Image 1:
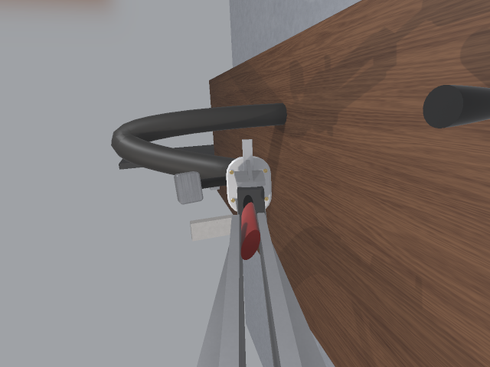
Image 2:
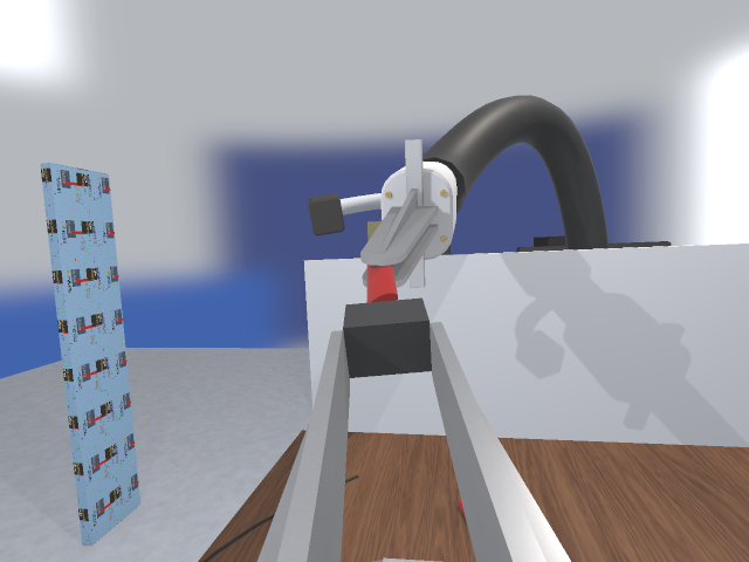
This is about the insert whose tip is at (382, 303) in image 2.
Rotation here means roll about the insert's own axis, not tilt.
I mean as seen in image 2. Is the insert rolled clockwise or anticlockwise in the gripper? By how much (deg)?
27.5° anticlockwise
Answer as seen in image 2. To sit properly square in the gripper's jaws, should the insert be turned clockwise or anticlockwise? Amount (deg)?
27.5° clockwise
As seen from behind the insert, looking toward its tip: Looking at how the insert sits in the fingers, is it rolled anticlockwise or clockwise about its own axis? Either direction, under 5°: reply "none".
Clockwise
